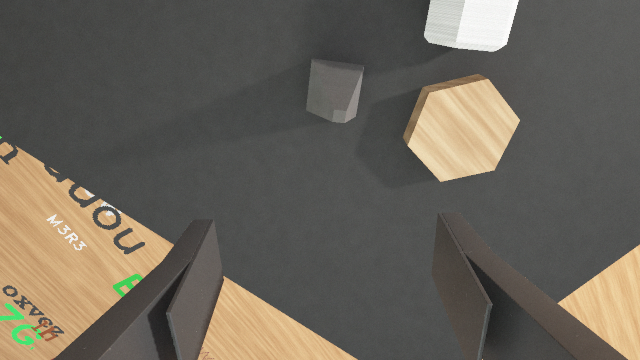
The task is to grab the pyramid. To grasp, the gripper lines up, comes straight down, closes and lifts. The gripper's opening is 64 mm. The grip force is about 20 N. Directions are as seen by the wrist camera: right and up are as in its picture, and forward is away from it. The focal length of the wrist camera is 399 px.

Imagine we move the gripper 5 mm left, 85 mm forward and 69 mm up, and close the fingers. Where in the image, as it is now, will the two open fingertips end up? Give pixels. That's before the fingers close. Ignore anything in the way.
[250, 86] and [375, 82]

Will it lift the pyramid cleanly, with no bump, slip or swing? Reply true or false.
true

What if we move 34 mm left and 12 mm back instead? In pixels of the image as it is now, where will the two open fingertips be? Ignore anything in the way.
[80, 258] and [318, 251]

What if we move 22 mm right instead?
[292, 250] and [507, 244]
